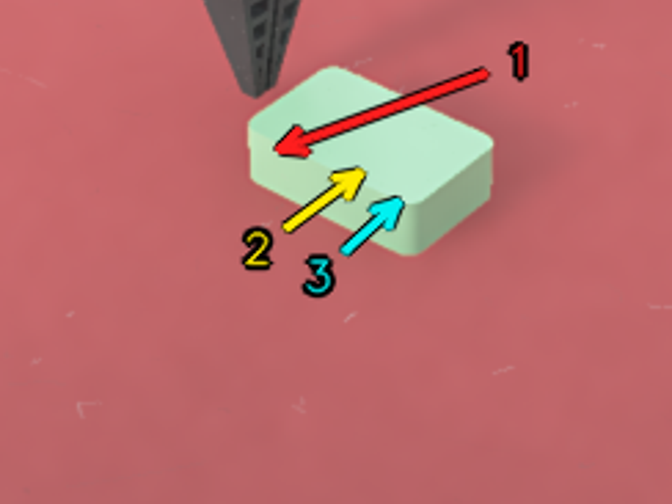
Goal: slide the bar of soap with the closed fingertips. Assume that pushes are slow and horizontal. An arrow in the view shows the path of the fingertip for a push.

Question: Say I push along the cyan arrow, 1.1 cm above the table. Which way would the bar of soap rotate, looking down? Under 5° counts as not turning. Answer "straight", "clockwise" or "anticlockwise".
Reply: anticlockwise
